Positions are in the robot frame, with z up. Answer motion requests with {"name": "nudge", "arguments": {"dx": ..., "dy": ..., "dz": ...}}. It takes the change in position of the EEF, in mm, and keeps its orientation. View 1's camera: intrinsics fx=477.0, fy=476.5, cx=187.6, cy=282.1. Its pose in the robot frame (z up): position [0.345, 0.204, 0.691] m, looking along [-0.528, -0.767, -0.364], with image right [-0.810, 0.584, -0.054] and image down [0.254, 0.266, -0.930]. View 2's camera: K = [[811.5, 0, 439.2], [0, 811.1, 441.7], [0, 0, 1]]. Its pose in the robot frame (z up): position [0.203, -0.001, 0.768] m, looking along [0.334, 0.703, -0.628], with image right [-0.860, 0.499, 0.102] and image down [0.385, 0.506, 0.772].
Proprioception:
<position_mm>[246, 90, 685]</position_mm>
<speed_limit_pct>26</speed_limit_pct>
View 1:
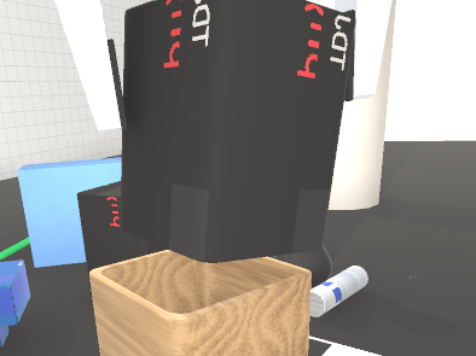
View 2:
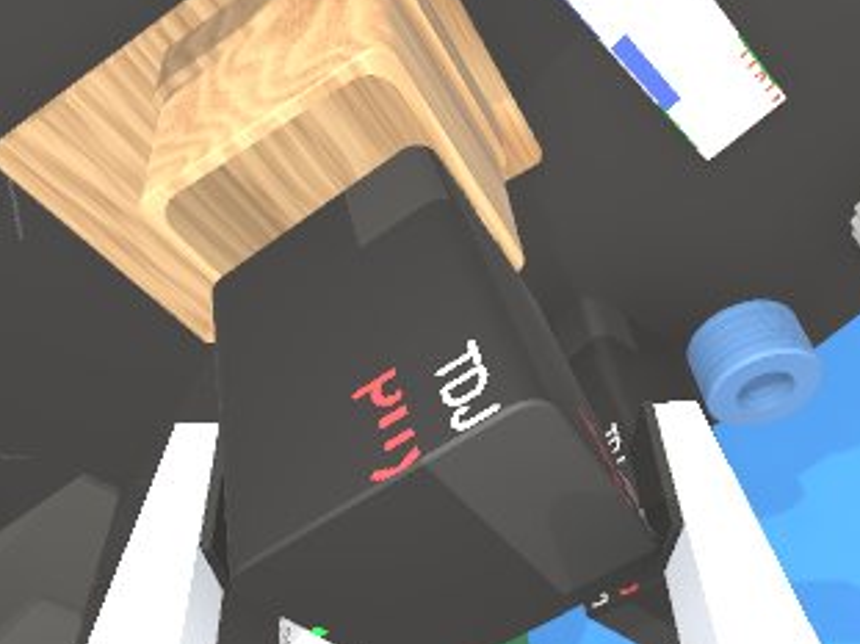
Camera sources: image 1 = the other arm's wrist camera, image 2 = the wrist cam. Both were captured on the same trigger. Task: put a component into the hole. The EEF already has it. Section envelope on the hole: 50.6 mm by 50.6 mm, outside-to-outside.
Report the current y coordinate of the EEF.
90

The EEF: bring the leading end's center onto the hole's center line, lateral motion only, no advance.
{"name": "nudge", "arguments": {"dx": 3, "dy": -9, "dz": 0}}

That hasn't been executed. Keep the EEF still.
{"name": "nudge", "arguments": {"dx": 0, "dy": 0, "dz": 0}}
